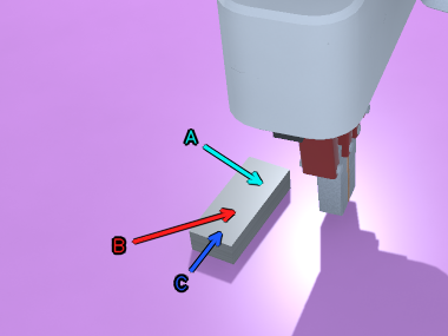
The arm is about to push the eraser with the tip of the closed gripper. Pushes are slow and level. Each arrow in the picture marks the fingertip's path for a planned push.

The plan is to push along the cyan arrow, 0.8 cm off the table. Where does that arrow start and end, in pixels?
From (205, 146) to (259, 182)

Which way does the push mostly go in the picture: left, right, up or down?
right

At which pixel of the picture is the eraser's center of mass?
(241, 208)

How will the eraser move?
It slides, and turns clockwise by about 30° (seen from above).
